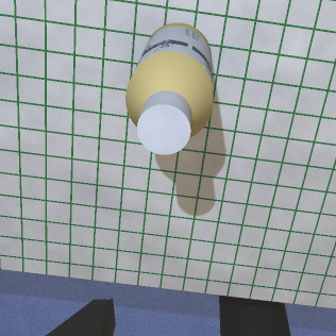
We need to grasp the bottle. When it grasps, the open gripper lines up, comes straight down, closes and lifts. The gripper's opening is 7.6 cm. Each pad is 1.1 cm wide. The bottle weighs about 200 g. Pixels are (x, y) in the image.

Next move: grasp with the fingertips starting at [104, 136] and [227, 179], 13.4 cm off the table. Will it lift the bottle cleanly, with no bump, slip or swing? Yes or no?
No
